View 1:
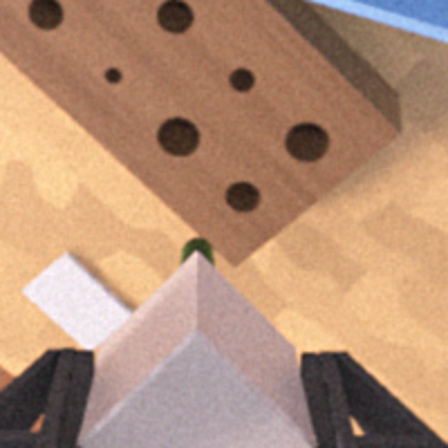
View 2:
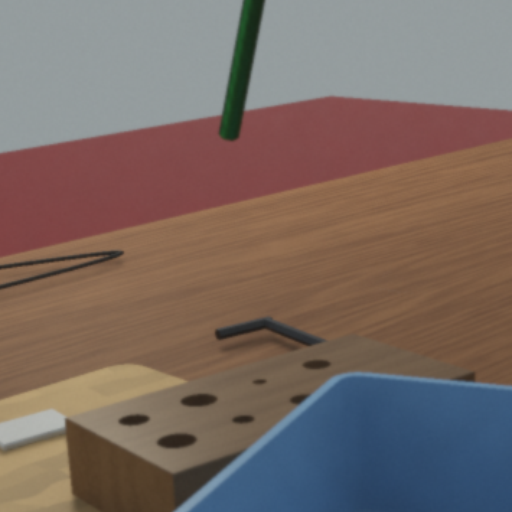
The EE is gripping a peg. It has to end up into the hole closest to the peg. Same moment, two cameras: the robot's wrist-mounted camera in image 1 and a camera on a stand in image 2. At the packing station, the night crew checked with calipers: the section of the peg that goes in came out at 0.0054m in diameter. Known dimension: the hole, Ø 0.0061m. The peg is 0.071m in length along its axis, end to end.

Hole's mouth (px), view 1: (242, 80)
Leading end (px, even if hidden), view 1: (197, 251)
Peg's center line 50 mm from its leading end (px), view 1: (197, 369)
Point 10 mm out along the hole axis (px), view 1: (237, 97)
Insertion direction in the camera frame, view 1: [0.15, -0.36, 0.92]
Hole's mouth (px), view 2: (243, 419)
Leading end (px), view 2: (228, 138)
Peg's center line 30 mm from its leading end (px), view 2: (249, 23)
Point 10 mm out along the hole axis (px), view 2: (241, 383)
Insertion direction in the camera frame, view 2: [0.05, 0.97, 0.24]
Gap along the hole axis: 76 mm
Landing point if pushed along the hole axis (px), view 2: (246, 419)
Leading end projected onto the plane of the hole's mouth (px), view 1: (242, 77)
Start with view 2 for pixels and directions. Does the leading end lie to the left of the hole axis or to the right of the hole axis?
Right
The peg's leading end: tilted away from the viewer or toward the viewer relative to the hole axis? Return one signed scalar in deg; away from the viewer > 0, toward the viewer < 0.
11
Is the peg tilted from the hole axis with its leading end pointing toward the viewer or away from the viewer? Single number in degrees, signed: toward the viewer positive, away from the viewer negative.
-11
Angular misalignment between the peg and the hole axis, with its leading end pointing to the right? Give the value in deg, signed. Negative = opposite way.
-13
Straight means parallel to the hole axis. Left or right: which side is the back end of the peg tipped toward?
Right
